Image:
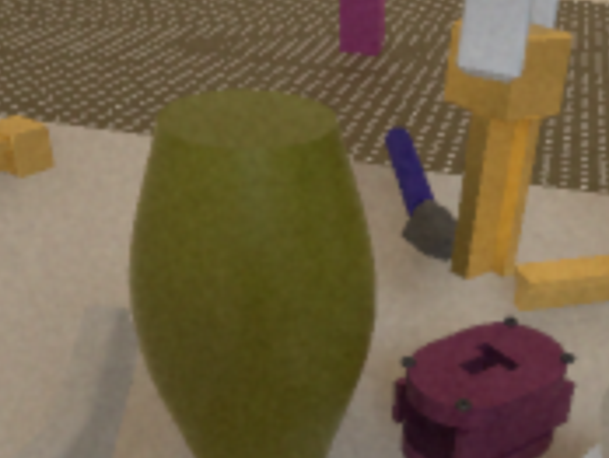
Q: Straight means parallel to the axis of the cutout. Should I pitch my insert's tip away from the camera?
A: Yes.
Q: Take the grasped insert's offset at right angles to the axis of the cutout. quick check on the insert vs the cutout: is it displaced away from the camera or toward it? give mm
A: away from the camera, 6.0 mm
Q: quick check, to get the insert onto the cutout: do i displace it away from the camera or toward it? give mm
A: toward the camera, 6.0 mm
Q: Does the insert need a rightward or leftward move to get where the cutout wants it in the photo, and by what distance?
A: Rightward, 6.0 mm
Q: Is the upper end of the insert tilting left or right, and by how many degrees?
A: Right, 2 degrees
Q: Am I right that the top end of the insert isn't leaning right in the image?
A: No
